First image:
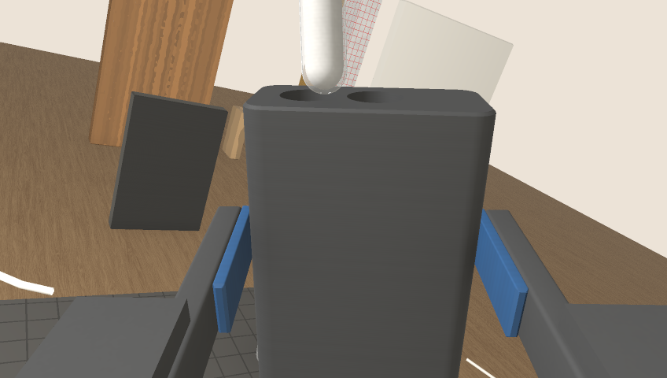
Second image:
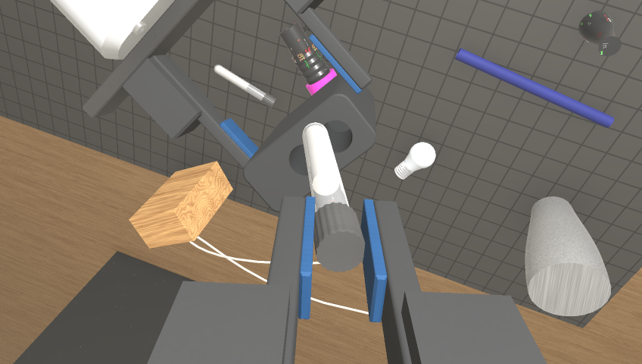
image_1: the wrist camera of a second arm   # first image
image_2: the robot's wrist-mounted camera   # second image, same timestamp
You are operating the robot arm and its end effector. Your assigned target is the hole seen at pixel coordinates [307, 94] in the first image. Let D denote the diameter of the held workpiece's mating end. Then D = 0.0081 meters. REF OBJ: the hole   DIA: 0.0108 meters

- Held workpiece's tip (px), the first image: [325, 93]
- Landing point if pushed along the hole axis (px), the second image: [314, 129]
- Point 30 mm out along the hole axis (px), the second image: [327, 165]
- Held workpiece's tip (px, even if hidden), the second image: [314, 130]
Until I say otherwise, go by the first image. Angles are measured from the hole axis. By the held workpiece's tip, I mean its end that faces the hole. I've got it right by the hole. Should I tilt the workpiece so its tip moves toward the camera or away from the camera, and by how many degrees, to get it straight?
Tip away from the camera, 14°
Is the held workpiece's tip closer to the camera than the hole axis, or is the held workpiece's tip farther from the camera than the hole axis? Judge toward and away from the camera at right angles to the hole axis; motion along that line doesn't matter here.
Closer
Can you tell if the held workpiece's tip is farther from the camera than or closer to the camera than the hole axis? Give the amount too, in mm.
Closer, 6.3 mm
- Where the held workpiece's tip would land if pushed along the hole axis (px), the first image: [325, 102]
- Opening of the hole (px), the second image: [335, 136]
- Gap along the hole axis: 1.5 mm
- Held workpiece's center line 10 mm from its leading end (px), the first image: [323, 35]
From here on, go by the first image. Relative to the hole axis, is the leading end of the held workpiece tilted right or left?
Right
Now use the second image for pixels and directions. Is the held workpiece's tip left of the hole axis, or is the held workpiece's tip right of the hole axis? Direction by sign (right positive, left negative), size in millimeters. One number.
-7.1
